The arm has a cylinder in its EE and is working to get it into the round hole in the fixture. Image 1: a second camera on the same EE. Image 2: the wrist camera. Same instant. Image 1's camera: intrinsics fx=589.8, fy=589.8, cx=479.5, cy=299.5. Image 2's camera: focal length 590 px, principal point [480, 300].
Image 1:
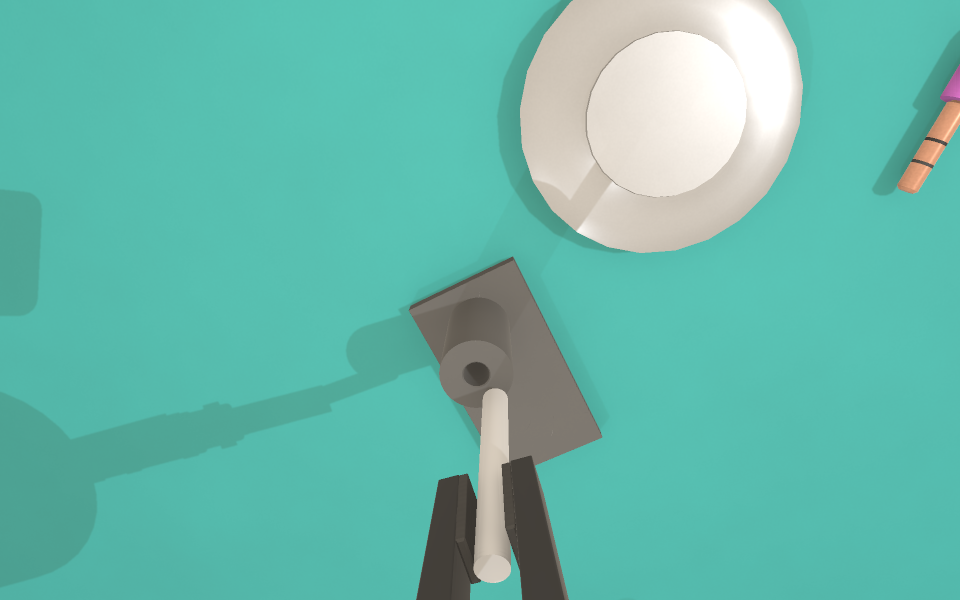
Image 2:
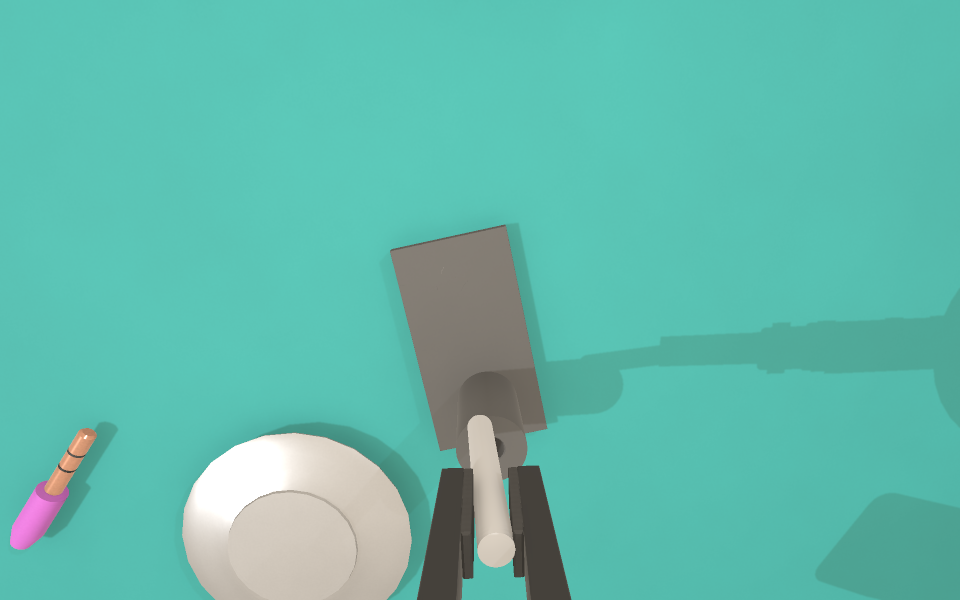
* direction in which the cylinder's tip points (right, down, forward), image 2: [-0.05, -0.17, 0.98]
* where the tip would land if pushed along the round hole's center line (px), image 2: [479, 424]
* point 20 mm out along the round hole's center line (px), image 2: [494, 483]
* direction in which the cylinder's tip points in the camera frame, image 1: [0.03, -0.38, 0.93]
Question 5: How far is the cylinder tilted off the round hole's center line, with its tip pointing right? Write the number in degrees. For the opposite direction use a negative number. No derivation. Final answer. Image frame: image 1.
0.8
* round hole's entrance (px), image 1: [476, 374]
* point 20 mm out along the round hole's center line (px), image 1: [474, 407]
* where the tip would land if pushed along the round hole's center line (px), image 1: [495, 396]
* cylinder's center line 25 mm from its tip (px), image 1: [494, 449]
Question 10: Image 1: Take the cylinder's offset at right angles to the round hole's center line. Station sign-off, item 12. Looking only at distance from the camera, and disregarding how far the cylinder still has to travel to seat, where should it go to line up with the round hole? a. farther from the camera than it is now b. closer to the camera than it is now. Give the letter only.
b
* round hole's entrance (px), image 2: [491, 449]
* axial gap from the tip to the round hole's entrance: 1.7 mm
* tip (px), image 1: [495, 399]
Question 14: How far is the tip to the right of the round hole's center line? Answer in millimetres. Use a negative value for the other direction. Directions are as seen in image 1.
5.9
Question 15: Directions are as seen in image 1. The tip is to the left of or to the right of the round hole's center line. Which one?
right
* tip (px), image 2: [479, 426]
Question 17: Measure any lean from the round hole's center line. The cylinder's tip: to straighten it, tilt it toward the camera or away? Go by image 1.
Away, by 3.4°.
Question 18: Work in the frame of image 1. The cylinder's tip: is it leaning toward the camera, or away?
toward
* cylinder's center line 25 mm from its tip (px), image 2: [484, 462]
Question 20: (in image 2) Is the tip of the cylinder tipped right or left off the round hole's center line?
left
